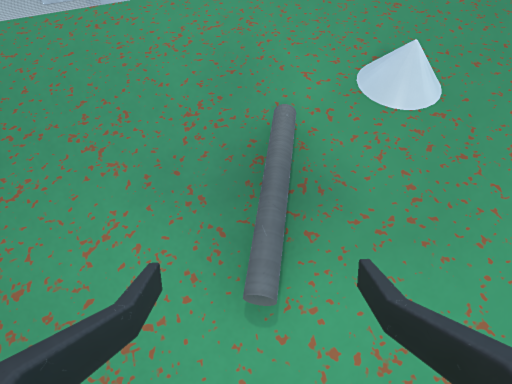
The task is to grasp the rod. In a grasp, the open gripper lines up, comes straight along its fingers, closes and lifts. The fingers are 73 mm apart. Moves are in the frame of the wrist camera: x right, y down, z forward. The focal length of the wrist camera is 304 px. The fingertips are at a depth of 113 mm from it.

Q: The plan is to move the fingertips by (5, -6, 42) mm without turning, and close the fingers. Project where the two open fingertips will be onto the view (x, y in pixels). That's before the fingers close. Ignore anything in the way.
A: (196, 241) and (339, 238)

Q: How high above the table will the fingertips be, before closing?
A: 21 mm

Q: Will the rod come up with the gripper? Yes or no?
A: No

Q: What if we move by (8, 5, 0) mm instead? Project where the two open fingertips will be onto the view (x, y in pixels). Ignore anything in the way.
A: (183, 290) and (380, 286)

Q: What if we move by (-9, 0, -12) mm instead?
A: (121, 286) and (341, 282)
